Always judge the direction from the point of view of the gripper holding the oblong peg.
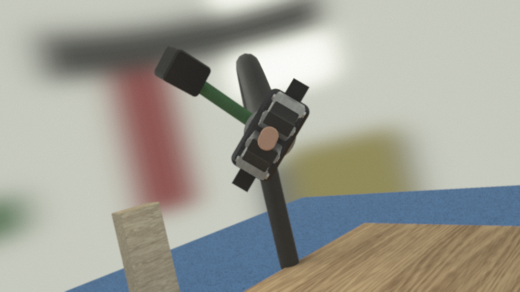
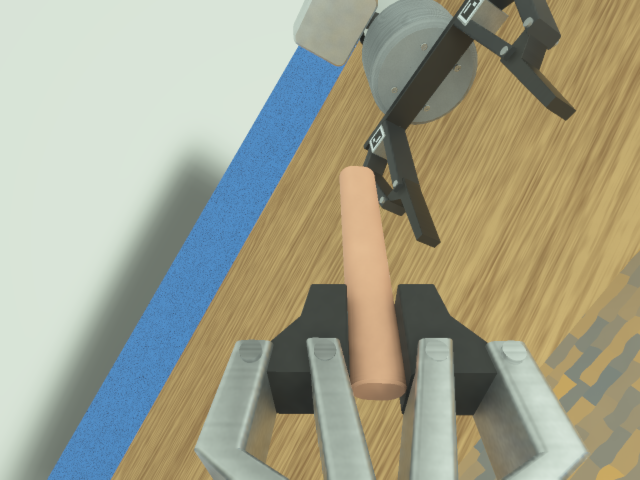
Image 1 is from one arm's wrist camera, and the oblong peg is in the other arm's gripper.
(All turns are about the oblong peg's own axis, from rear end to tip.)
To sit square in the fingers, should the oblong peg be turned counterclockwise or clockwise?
counterclockwise

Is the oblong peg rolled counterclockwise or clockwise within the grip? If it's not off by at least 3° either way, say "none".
clockwise
